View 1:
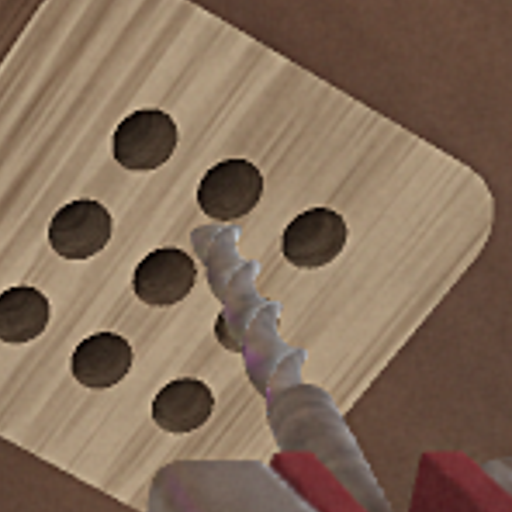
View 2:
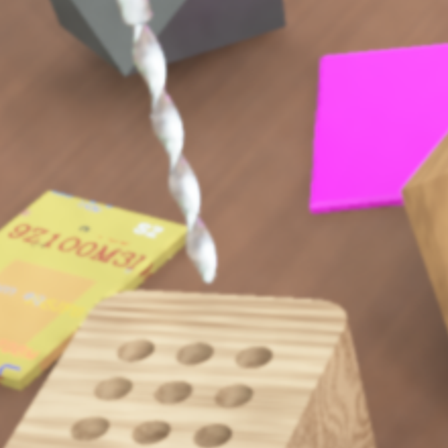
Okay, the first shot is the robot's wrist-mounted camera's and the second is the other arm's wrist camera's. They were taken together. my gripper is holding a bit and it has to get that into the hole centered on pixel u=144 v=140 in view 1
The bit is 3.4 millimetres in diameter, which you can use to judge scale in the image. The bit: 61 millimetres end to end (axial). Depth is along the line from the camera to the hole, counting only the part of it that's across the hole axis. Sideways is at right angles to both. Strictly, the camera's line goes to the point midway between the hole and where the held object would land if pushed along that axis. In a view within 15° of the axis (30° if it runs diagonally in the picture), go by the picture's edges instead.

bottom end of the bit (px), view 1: [215, 234]
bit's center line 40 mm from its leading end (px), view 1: [321, 456]
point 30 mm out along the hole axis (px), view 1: [278, 256]
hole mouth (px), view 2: [254, 357]
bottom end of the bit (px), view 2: [207, 276]
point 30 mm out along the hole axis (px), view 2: [203, 162]
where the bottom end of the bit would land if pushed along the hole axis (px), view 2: [232, 368]
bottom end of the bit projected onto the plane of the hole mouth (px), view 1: [156, 179]

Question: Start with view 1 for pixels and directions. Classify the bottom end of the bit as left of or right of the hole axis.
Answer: right

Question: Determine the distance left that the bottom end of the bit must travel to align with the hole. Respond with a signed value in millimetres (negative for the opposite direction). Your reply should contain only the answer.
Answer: 1.4

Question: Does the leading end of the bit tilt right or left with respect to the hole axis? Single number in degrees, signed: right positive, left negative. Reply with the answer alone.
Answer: 9

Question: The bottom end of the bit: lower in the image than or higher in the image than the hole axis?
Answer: lower

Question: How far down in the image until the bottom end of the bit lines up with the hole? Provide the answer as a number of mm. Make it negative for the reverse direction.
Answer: -3.0

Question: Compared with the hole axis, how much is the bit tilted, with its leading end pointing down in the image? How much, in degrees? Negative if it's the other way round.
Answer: 0

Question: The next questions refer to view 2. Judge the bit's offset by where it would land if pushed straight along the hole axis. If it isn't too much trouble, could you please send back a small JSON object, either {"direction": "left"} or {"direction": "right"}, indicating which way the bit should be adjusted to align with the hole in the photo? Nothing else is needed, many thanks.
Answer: {"direction": "right"}

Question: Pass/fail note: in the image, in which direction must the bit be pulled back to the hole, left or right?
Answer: Right
